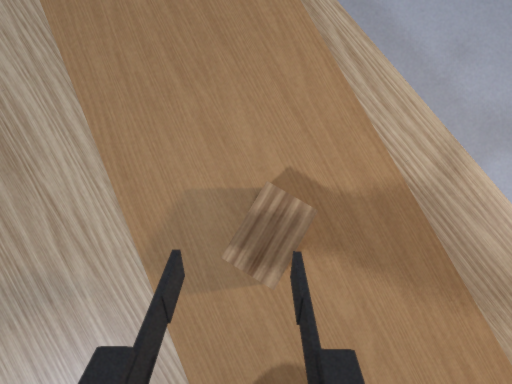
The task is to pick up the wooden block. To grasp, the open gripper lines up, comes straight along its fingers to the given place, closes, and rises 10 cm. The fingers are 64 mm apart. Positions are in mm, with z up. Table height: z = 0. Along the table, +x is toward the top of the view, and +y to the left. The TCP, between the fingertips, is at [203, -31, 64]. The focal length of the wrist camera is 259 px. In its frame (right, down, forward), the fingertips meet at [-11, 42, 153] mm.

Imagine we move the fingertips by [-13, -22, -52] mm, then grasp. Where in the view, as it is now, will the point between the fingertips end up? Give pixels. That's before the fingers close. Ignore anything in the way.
[269, 273]

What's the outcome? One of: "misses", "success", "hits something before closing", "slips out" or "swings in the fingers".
slips out

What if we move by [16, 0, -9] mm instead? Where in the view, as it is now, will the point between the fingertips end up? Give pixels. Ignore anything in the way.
[238, 235]

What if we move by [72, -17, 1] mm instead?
[265, 145]
